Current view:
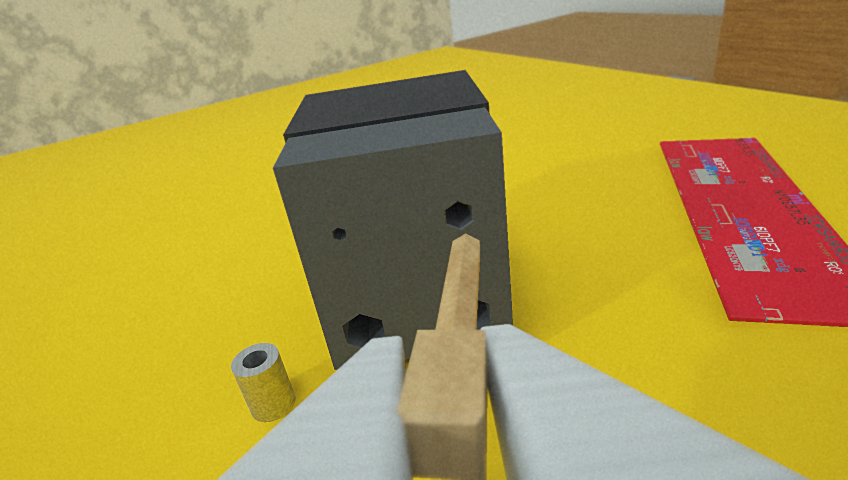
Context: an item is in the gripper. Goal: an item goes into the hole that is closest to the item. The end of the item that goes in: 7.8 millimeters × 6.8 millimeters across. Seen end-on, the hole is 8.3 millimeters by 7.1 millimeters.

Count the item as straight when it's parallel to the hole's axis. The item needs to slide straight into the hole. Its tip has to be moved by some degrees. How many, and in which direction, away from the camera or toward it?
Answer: 11 degrees, toward the camera.
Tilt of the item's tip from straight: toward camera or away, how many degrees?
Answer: Away, 11°
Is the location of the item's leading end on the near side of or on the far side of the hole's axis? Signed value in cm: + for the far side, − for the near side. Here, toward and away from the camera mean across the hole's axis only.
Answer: 0.38
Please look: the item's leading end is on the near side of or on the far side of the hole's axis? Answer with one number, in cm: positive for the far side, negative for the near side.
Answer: 0.38
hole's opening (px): [459, 215]
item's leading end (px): [466, 247]
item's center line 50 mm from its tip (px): [452, 363]
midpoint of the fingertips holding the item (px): [441, 344]
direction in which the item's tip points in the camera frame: [0.13, -0.36, 0.92]
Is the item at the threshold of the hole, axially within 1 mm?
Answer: no
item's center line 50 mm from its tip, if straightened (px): [509, 398]
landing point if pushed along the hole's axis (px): [460, 227]
